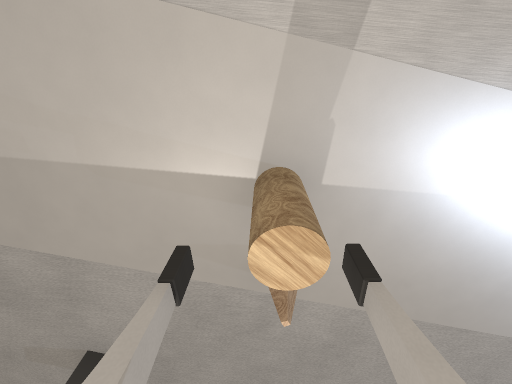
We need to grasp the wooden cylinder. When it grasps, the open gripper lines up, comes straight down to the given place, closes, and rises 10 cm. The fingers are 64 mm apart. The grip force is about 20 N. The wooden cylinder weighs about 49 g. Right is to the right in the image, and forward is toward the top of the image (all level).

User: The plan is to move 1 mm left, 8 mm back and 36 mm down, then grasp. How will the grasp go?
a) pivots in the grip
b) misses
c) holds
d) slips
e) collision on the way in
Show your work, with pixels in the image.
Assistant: Open fingertips: (209, 226) and (319, 224)
Their height above the table: 44 mm
Way in: clear.
The fingers overlap it by 32 mm from their tips.
Width at the pads: 36 mm
Once gripped, the pads press on it head-on.
Weight: about 49 g
Center of mass: (282, 216), 2 mm horizontally from the middle of where it's gripped
The pads can hold that.
Answer: c

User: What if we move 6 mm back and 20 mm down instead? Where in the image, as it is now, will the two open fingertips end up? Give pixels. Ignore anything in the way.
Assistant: (204, 240) and (328, 238)

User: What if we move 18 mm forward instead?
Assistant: (187, 221) and (350, 218)

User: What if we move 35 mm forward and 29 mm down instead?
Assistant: (201, 159) and (335, 155)

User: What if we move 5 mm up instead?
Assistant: (188, 265) and (347, 264)
